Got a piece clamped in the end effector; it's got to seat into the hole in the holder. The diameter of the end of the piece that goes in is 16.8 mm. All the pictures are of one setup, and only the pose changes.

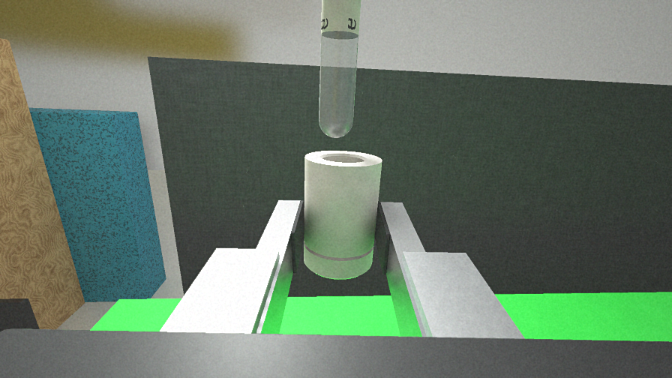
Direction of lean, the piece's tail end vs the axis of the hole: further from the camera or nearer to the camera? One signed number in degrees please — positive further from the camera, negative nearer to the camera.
0
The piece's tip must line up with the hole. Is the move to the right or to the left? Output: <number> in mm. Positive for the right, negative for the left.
4

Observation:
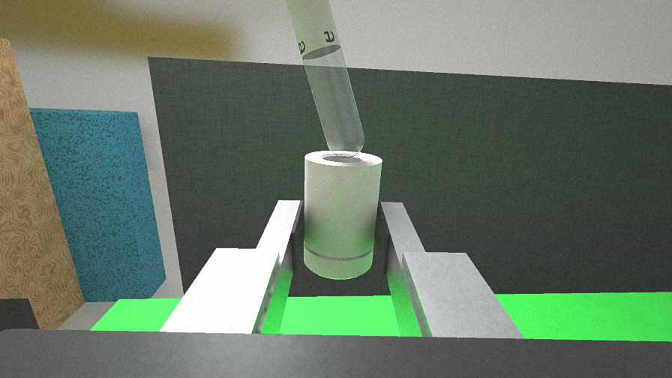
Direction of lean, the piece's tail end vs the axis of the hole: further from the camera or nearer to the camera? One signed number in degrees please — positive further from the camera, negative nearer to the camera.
1
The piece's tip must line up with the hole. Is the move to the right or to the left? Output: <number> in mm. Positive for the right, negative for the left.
-3

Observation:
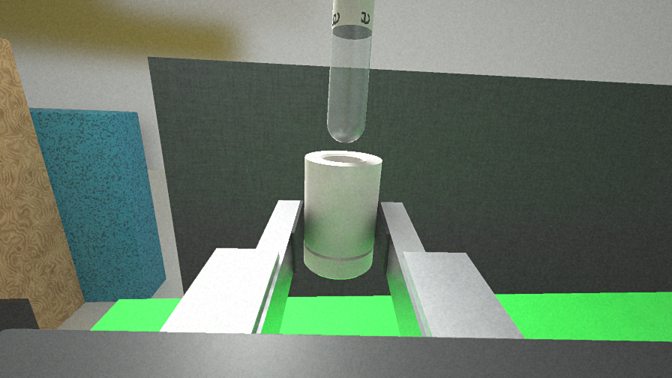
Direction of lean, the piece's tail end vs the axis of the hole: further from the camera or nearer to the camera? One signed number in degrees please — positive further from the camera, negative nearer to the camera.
7
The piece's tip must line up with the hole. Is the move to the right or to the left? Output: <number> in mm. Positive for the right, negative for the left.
0

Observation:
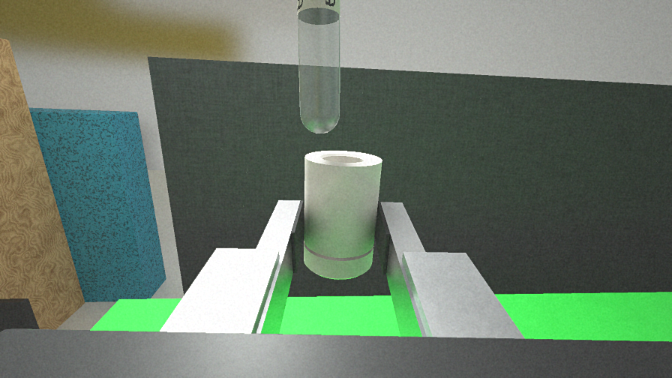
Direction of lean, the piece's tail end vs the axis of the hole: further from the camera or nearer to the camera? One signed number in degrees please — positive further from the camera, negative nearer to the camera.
6
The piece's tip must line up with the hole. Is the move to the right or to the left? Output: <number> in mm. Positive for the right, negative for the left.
11

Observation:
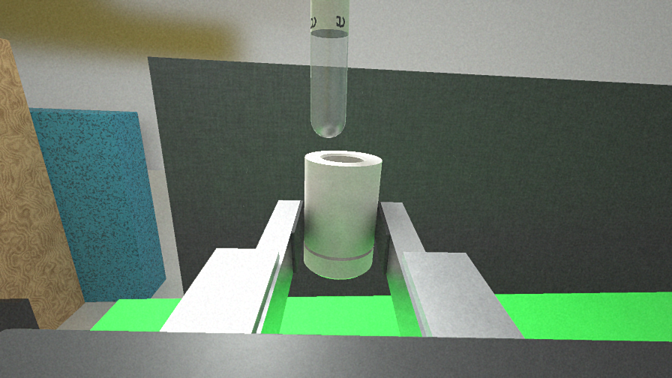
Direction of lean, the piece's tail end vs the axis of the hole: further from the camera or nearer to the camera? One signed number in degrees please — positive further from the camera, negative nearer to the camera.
1
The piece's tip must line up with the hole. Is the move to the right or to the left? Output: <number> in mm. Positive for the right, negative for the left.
8

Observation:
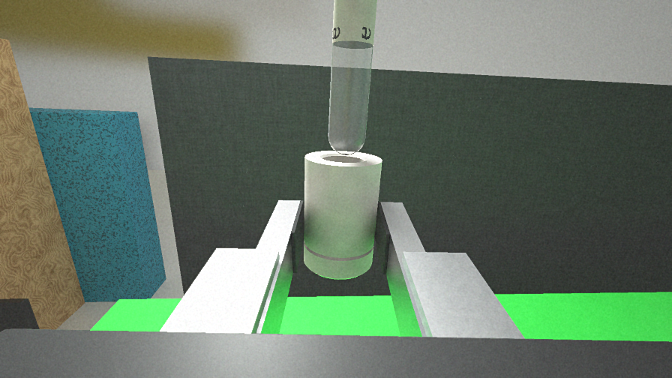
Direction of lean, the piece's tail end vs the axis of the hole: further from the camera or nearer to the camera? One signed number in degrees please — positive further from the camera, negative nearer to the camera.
0
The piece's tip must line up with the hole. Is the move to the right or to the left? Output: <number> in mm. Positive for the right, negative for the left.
-1
